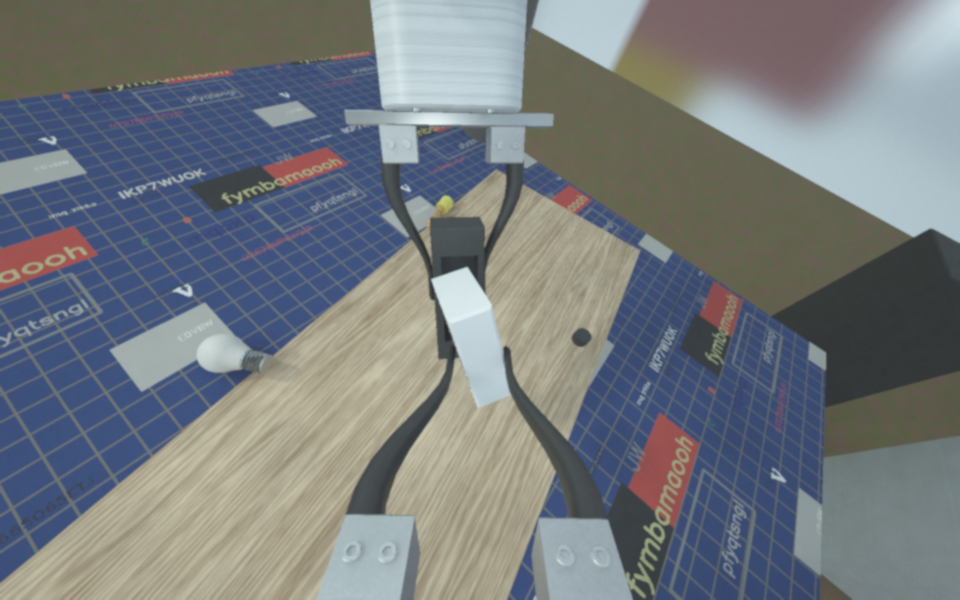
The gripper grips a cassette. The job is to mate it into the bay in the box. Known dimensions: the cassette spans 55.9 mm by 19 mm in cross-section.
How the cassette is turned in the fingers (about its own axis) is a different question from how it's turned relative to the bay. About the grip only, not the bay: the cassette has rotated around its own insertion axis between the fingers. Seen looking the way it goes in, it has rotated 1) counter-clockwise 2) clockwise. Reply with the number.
1

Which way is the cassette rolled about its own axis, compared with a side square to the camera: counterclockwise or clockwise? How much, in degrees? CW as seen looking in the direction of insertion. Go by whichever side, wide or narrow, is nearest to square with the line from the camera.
6° clockwise

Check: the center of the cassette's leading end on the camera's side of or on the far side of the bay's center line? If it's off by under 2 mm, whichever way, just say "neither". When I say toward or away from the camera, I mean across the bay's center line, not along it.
neither

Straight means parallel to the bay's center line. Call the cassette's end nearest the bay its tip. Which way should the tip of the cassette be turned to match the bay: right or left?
Right

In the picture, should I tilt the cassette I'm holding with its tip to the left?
No

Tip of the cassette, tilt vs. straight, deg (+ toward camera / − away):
2°

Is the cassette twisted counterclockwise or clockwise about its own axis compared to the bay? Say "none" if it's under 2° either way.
counterclockwise

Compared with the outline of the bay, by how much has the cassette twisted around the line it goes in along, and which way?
Anticlockwise, 14°.

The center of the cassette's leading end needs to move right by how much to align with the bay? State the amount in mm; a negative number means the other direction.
0.1
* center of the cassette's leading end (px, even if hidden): (462, 315)
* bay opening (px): (460, 301)
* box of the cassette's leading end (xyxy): [434, 269, 486, 355]
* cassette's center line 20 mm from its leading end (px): (472, 336)
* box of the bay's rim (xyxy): [440, 255, 478, 341]
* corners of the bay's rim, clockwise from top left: (440, 256), (478, 255), (476, 339), (444, 341)
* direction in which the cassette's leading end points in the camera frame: [-0.29, -0.49, 0.82]
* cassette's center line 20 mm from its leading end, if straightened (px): (465, 336)
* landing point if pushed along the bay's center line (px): (460, 301)
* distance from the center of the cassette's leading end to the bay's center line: 0.2 mm
